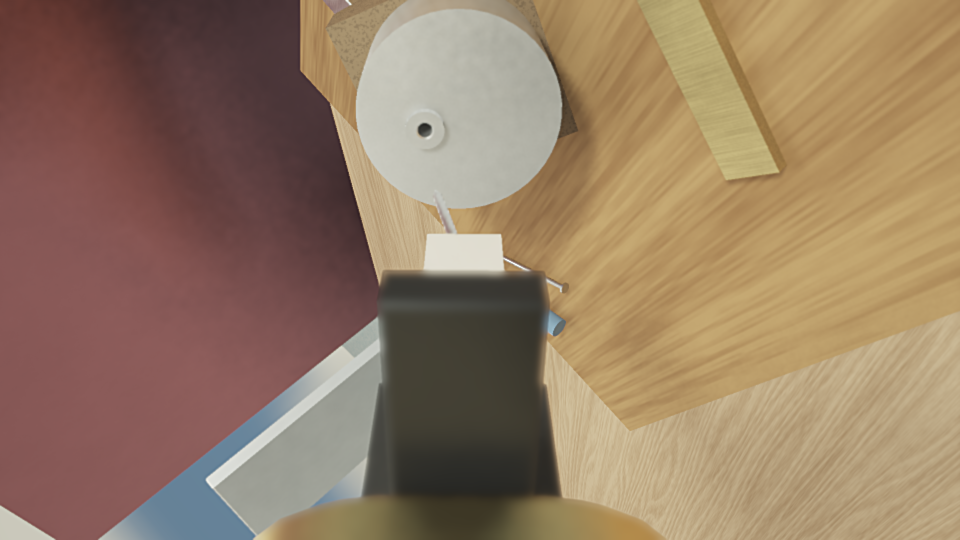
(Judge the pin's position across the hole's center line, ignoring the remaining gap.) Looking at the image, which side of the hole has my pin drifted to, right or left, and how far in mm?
Right, 4 mm

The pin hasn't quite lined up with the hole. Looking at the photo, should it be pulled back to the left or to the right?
It should be pulled back to the left.

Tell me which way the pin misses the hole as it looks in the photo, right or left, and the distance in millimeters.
Right, 4 millimeters

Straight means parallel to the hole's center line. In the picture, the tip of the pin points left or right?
left
